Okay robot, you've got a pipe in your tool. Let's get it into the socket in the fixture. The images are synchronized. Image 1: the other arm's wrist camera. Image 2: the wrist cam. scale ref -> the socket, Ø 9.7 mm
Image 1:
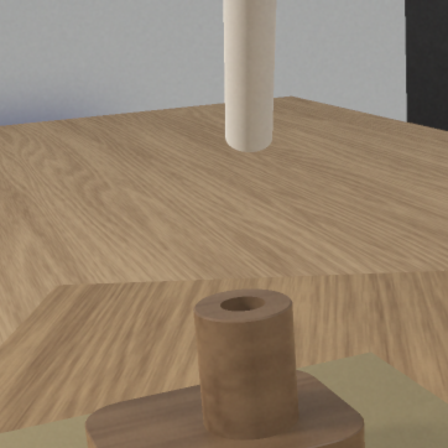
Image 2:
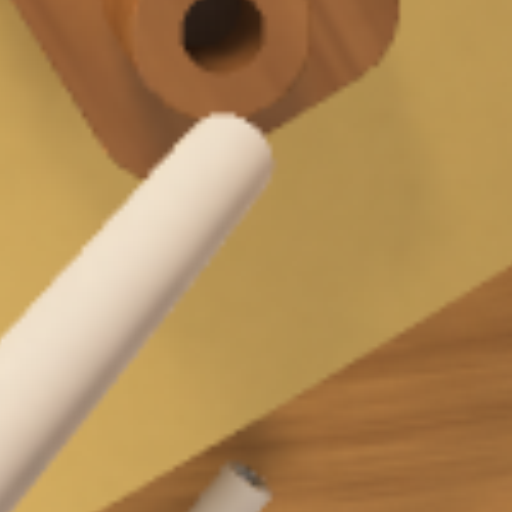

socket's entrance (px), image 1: [242, 303]
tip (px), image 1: [248, 137]
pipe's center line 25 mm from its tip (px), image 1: [249, 23]
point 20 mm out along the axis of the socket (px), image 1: [235, 211]
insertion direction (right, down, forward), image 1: [0.06, 0.95, 0.31]
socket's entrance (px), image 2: [223, 31]
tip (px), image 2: [228, 159]
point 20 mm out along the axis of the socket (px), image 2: [258, 70]
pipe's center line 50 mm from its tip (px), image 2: [17, 409]
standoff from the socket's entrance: 36 mm
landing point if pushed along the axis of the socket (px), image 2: [169, 75]
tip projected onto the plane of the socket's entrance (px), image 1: [260, 313]
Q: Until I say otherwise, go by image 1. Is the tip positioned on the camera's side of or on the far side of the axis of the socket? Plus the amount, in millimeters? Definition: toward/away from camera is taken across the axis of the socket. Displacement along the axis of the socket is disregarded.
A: camera's side, 7 mm
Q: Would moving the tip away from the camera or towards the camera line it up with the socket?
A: away
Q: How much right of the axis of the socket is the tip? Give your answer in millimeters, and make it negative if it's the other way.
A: 4
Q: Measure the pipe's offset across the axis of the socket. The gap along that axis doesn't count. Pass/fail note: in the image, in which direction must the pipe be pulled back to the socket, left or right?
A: Left
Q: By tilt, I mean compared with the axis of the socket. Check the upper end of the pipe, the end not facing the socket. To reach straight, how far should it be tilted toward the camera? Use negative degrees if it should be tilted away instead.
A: -29.9°
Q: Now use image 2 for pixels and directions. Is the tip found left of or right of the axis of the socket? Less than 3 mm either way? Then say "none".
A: left
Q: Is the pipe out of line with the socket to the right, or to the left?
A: left
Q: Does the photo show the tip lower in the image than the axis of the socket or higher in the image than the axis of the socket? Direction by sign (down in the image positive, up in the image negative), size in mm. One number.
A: 5
